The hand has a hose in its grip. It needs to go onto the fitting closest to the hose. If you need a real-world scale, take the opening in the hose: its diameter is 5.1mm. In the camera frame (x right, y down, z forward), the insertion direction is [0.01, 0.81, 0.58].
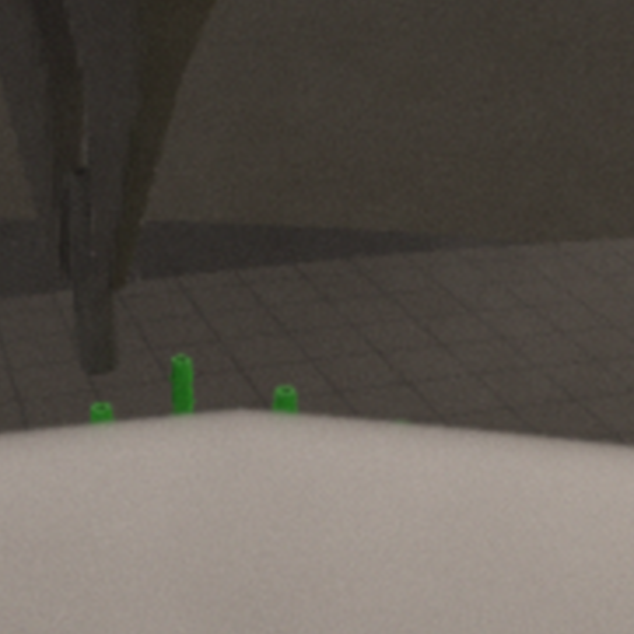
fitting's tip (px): (100, 407)
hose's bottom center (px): (98, 366)
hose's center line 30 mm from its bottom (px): (88, 206)
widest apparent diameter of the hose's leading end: 40 px
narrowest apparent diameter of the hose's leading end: 17 px
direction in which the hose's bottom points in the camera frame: [0.01, 0.81, 0.58]
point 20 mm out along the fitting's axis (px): (94, 307)
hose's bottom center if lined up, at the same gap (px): (97, 358)
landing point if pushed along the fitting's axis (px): (101, 415)
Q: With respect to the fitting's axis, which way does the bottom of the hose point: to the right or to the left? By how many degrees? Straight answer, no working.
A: 0°
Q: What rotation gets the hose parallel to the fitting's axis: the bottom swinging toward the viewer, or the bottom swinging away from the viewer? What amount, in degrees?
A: 0°
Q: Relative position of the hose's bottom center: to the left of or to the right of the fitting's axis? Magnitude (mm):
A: 0 mm
